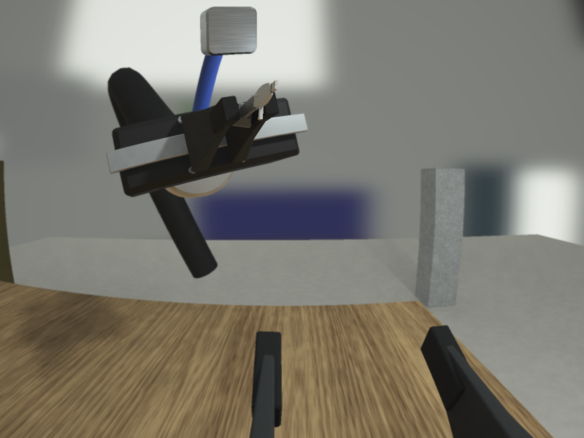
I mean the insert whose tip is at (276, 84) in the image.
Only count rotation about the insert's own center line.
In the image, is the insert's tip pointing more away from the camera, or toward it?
toward
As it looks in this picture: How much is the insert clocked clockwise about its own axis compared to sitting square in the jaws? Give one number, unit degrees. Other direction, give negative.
17
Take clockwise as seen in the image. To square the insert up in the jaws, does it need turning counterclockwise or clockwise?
counterclockwise
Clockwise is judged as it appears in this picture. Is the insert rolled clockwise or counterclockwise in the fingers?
clockwise
